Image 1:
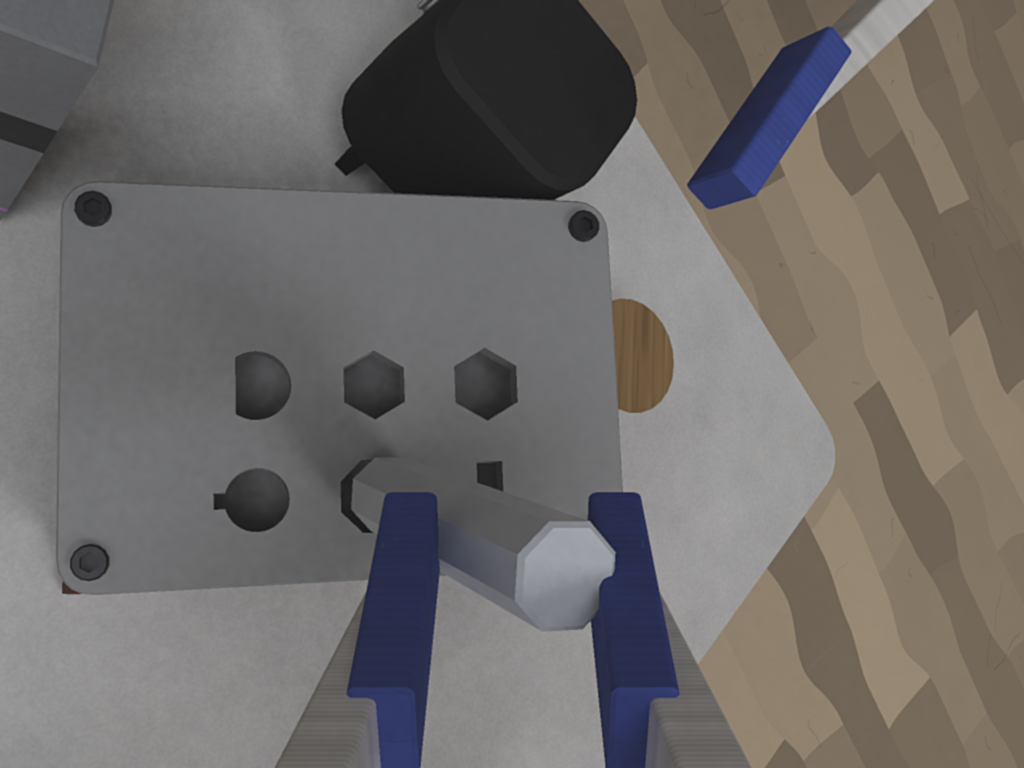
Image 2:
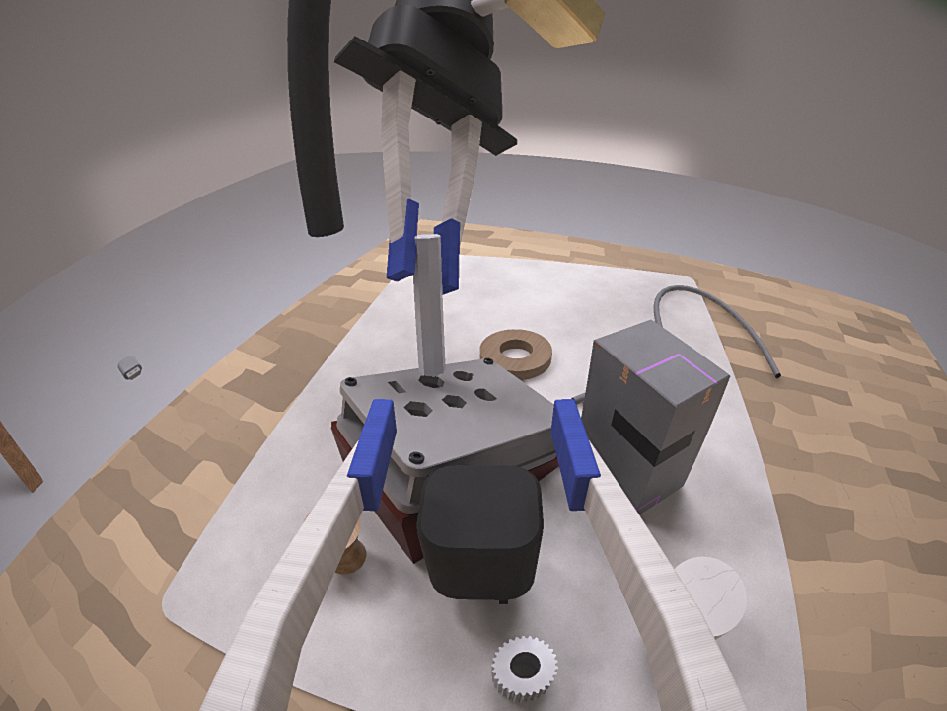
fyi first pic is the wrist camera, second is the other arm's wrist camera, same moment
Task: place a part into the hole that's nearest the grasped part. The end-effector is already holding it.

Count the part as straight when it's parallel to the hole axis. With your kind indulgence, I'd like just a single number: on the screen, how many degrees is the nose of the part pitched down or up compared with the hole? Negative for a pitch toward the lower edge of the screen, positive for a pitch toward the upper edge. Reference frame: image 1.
+10°
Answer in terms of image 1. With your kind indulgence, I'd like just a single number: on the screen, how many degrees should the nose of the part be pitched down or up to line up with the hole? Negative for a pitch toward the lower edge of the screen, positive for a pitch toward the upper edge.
-10°
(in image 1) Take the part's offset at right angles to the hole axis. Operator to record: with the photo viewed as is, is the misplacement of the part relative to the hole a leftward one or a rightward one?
Rightward
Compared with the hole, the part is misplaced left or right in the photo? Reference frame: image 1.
Right
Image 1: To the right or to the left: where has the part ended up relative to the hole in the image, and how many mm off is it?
To the right, 0.8 mm
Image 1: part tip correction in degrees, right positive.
9
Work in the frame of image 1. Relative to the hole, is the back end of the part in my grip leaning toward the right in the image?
Yes
